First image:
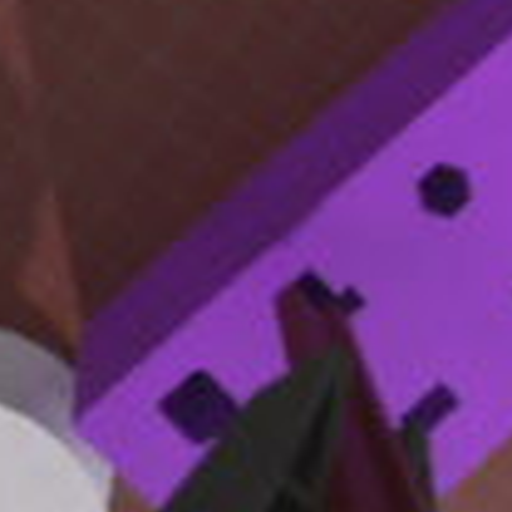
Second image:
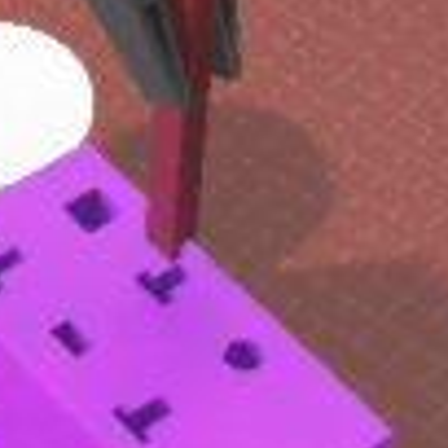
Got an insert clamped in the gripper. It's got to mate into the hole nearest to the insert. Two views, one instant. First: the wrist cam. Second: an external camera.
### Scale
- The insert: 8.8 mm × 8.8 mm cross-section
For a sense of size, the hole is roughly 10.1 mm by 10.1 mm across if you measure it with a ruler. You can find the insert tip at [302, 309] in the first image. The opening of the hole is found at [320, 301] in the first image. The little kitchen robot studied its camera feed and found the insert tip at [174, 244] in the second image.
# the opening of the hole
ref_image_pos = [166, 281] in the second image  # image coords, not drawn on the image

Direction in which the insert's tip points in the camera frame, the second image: [0.02, 0.61, 0.79]
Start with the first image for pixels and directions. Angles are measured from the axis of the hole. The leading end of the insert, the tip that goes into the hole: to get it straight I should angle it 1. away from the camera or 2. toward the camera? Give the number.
2
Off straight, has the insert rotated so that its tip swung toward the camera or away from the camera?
Away from the camera
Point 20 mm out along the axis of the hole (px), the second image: [169, 217]
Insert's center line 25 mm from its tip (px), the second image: [181, 158]
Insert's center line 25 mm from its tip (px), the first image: [318, 365]
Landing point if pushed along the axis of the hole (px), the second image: [172, 268]
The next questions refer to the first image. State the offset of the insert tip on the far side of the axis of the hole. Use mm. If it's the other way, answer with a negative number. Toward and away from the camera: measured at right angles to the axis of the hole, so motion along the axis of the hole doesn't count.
-2
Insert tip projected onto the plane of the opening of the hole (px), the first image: [296, 294]
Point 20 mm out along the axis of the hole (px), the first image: [340, 343]
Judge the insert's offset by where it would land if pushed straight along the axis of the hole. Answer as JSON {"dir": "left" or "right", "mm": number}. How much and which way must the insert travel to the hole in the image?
{"dir": "right", "mm": 3}
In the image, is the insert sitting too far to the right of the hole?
No
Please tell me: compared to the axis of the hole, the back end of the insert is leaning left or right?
Left
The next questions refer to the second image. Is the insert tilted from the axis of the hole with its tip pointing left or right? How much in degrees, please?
1° left
